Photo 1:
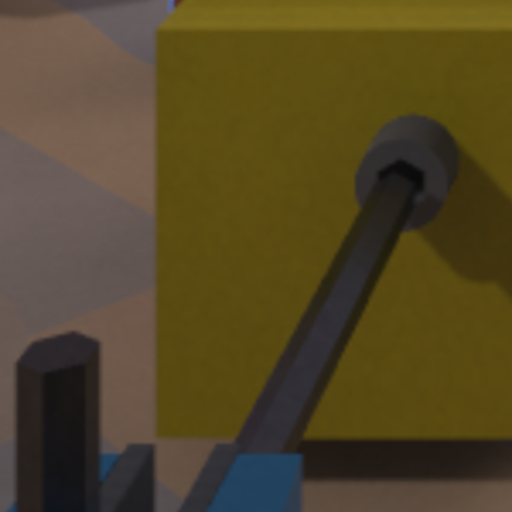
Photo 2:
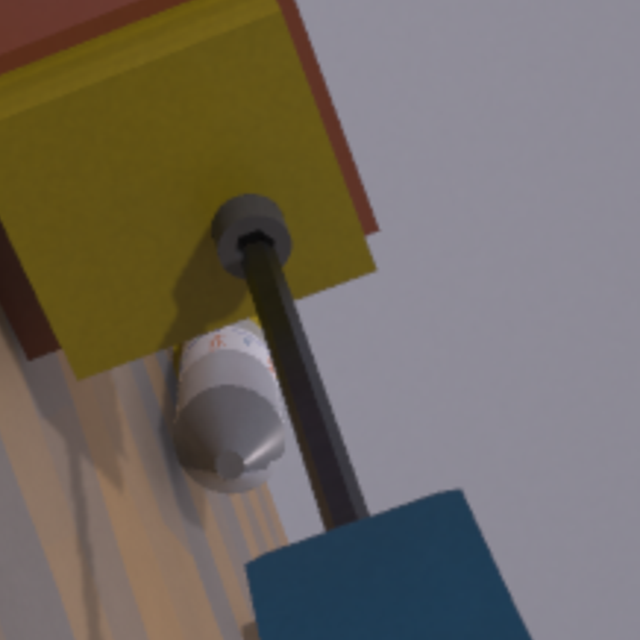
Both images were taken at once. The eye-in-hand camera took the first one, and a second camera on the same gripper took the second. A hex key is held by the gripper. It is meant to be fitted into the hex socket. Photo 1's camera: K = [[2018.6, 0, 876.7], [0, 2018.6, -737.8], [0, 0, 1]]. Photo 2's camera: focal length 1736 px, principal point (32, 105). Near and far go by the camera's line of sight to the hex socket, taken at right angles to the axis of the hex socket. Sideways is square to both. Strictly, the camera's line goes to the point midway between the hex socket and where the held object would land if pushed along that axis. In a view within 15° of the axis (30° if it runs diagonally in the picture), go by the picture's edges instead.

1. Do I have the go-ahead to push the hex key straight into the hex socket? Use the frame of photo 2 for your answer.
Yes. It's lined up and straight, so push it straight in.
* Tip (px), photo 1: (394, 193)
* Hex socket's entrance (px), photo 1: (400, 185)
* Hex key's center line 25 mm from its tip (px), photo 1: (284, 408)
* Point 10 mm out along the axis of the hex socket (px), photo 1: (362, 259)
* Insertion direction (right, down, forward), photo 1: [0.00, 0.00, 1.00]
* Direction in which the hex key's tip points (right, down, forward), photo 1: [0.00, 0.00, 1.00]
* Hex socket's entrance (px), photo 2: (254, 248)
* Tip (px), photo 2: (257, 255)
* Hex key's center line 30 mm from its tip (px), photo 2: (332, 479)
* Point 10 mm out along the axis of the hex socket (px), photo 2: (275, 311)
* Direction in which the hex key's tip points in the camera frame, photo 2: [-0.05, -0.42, 0.90]
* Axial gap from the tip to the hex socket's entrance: 1 mm
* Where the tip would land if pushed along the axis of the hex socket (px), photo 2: (255, 247)
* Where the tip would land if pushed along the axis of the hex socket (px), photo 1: (399, 184)
